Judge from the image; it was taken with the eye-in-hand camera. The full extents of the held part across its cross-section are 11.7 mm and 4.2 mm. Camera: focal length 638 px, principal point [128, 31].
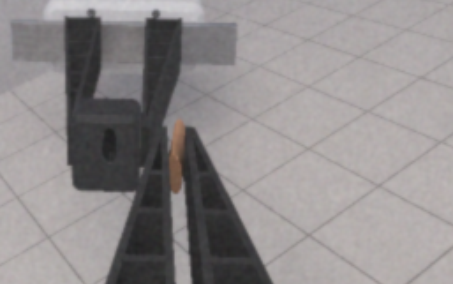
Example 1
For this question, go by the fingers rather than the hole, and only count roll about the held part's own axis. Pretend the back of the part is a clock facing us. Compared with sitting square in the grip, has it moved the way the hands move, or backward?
It has moved backward, 6°.
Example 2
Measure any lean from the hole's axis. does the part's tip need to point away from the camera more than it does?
no
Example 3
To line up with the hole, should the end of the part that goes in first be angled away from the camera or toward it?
toward
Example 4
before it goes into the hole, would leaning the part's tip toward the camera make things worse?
no
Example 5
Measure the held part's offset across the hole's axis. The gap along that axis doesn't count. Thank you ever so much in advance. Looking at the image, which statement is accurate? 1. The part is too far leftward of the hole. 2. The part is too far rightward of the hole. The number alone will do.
2
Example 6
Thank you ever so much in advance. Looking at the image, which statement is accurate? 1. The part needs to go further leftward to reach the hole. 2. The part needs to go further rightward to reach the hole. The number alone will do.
1
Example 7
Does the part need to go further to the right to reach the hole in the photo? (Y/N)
N
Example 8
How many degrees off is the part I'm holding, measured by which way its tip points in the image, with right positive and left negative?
5°
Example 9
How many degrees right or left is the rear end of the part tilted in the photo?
5° left.
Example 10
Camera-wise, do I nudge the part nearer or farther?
farther
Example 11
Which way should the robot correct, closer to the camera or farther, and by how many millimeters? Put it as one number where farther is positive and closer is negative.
+4.9 mm
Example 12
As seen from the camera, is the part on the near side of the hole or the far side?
near
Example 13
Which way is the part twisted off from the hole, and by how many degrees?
Counterclockwise, 6°
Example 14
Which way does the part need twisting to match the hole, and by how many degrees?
Clockwise, 6°
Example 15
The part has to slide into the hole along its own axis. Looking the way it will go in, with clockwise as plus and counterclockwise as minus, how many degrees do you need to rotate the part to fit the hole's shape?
+6°
